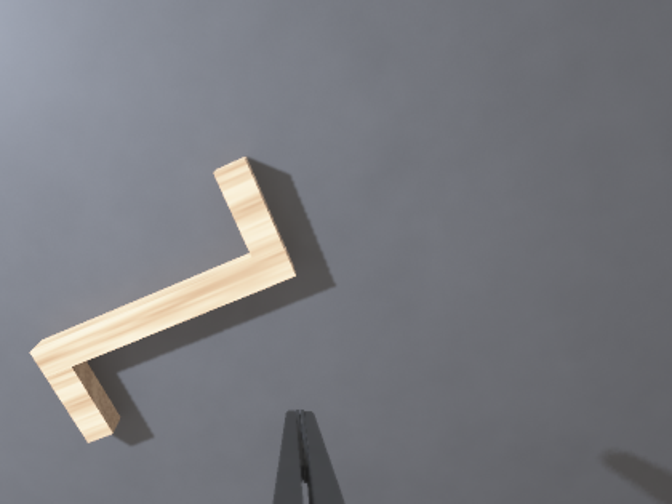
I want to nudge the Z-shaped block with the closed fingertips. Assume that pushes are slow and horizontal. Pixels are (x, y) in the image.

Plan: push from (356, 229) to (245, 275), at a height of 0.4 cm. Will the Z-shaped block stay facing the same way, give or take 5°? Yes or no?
Yes
